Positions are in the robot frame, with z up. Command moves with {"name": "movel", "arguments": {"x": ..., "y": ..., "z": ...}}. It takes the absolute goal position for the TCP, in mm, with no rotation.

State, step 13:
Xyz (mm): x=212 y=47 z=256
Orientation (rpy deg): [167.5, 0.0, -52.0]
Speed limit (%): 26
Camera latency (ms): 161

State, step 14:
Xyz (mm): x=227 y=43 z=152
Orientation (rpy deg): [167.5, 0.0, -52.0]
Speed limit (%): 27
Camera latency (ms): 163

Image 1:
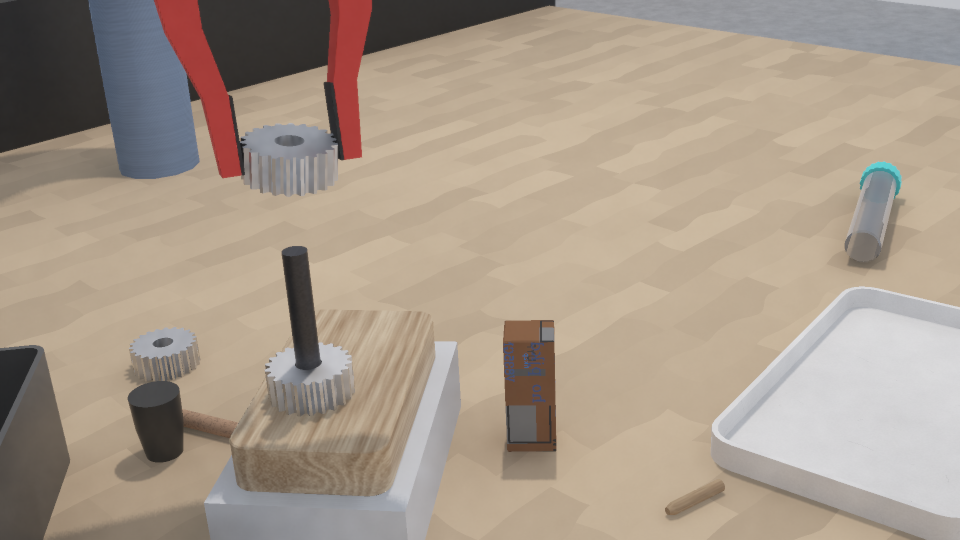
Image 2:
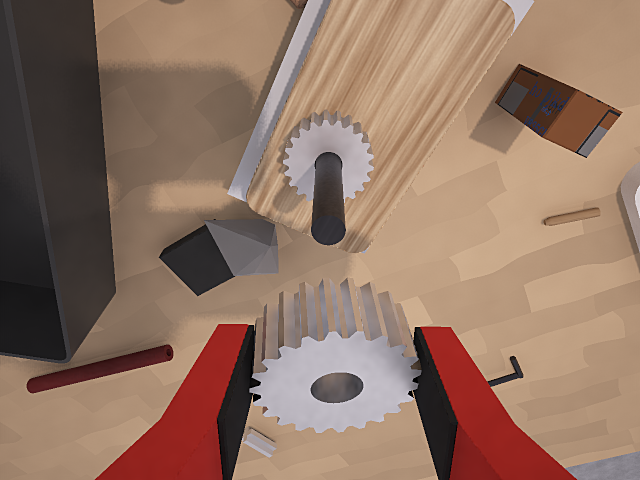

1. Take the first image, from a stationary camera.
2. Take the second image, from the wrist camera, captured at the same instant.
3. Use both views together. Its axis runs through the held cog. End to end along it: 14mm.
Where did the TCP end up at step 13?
x=212 y=47 z=256

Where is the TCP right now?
x=227 y=43 z=152
